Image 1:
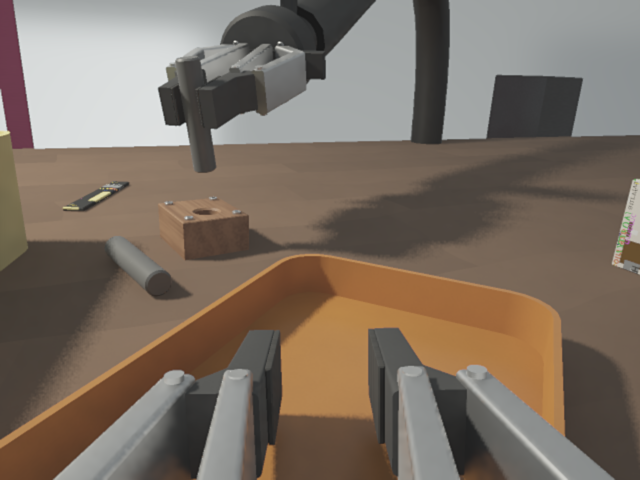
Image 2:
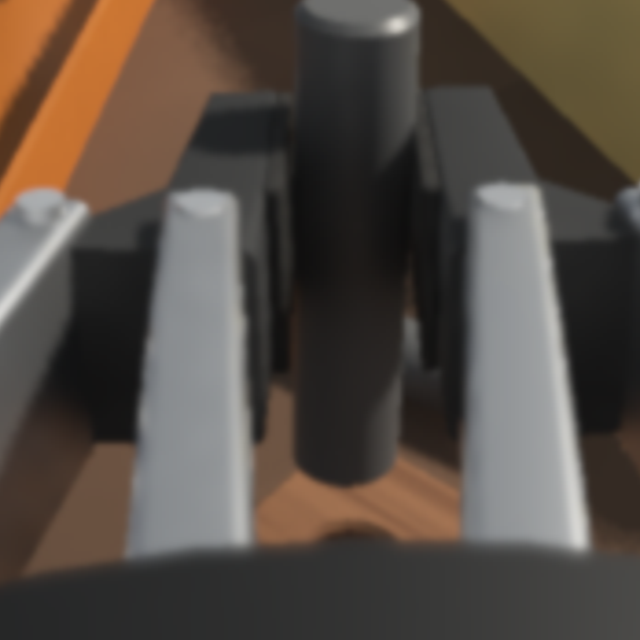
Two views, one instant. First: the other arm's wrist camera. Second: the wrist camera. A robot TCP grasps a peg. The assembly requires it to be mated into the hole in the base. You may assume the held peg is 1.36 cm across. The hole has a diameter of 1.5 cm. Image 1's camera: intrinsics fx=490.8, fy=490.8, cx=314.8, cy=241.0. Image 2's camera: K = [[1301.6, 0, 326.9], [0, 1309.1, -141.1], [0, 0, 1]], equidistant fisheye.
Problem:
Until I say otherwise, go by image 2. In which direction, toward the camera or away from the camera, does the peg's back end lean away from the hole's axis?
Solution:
away

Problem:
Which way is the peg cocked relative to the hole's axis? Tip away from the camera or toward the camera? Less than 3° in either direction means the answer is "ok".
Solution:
toward

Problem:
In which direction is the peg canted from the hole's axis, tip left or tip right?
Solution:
left

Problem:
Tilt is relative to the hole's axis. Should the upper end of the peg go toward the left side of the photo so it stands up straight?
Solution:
Yes
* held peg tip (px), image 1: (205,169)
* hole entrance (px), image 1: (206,211)
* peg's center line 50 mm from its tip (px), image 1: (191,84)
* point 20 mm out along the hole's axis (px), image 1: (205,179)
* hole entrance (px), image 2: (348,566)
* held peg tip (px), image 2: (344,458)
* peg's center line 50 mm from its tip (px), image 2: (354,120)
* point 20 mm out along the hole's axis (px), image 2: (346,484)
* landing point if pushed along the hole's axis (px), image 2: (347,566)
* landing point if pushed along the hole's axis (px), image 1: (206,211)

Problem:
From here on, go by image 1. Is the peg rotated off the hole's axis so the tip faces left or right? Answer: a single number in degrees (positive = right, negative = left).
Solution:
7

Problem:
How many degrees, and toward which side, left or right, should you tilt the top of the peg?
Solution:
7 degrees, right
